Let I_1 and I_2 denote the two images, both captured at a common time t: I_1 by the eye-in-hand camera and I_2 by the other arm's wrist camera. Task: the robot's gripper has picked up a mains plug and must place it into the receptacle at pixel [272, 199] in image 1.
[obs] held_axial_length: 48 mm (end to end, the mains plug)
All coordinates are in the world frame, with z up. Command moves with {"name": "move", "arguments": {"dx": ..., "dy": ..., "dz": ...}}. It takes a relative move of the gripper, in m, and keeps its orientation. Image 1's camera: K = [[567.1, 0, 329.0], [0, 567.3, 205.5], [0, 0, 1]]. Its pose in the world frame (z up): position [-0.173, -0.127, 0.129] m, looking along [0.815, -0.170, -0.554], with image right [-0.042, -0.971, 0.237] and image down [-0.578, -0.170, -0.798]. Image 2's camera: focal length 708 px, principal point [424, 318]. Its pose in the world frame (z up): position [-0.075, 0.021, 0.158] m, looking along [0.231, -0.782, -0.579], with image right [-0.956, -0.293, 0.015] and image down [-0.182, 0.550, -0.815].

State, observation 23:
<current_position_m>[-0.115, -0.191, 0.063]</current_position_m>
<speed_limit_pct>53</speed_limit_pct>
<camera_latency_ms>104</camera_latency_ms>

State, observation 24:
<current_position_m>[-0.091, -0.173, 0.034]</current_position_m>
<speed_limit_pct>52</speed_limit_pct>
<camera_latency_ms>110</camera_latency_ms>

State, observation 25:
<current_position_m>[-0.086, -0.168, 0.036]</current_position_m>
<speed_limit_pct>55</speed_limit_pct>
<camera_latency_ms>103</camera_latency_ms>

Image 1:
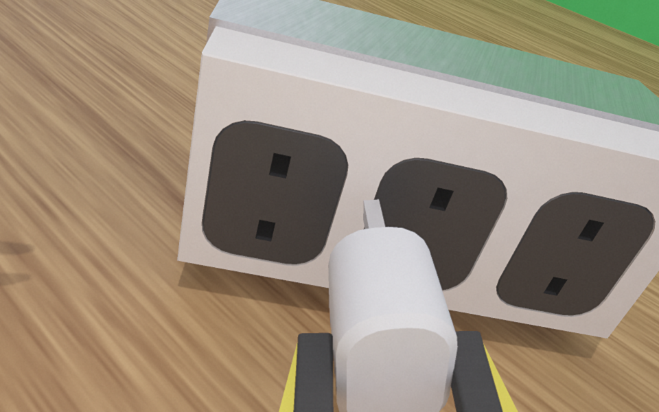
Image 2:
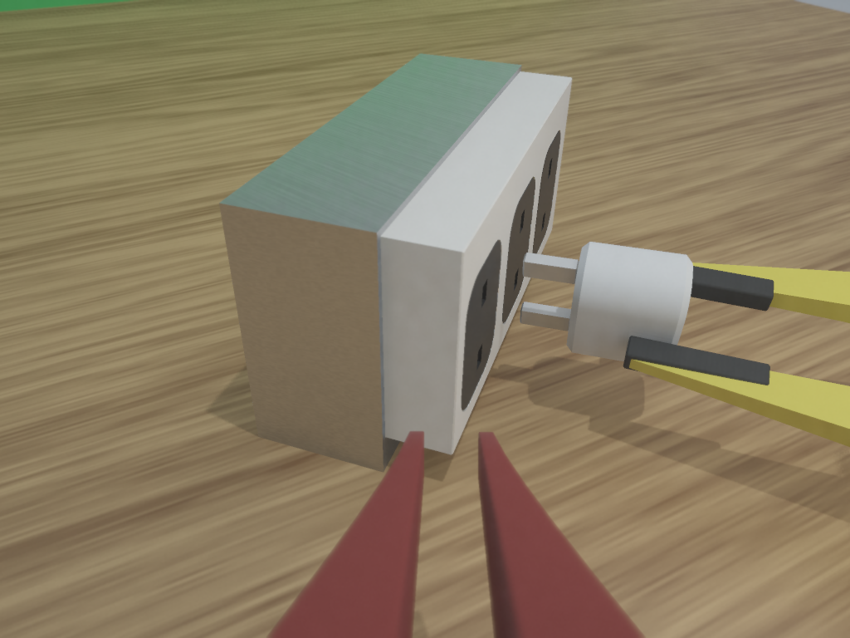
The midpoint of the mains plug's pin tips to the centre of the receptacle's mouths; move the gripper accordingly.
{"name": "move", "arguments": {"dx": 0.007, "dy": 0.028, "dz": 0.004}}

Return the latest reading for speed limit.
55%

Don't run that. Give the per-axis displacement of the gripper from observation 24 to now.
[0.005, 0.005, 0.002]
